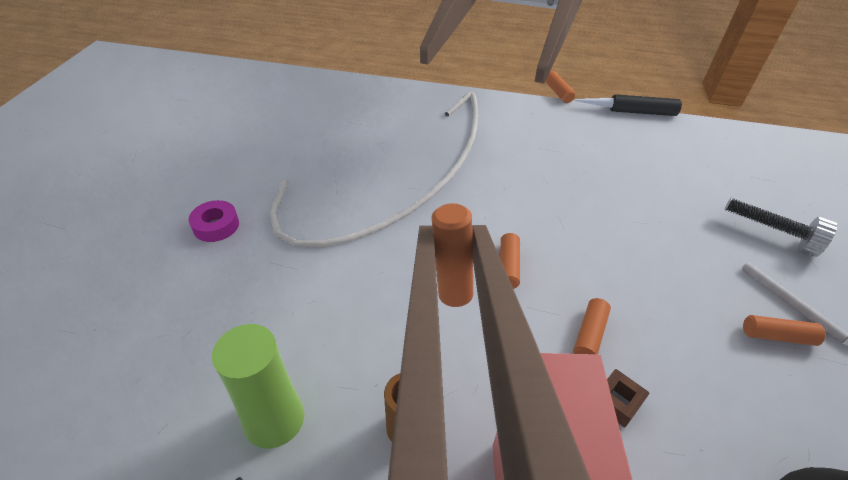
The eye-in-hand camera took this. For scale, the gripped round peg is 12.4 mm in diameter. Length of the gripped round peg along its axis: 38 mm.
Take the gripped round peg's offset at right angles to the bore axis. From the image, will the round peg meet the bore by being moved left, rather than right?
Yes

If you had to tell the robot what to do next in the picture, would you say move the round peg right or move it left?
I'd say move it left.

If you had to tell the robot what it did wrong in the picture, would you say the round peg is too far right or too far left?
I'd say it's too far right.

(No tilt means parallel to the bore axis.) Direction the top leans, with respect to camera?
Away from the camera.

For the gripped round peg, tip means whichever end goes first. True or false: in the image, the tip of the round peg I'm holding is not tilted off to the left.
True

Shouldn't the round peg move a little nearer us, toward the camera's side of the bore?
Yes

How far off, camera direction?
7.4 mm too far from the camera.
